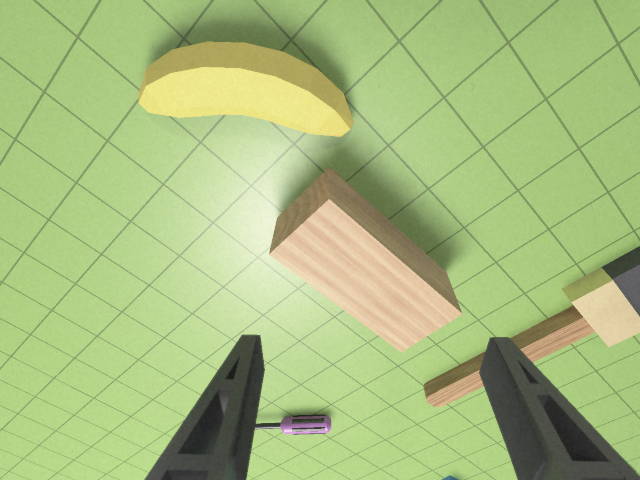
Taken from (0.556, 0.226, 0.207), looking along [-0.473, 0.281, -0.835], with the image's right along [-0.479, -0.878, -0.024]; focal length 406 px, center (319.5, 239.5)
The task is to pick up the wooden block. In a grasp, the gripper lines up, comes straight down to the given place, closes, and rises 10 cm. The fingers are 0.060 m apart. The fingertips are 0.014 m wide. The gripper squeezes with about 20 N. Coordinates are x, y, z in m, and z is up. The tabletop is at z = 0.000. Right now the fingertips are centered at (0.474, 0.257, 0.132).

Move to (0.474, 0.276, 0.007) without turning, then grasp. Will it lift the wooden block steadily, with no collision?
No.

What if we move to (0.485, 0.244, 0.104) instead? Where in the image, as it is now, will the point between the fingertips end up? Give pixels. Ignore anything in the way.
(386, 245)

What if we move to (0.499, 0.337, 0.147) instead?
(64, 433)

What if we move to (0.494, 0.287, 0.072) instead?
(268, 226)

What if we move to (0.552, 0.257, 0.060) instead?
(254, 37)

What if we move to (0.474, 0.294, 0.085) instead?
(277, 290)

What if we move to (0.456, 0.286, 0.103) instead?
(314, 345)

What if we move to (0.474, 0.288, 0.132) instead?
(276, 386)
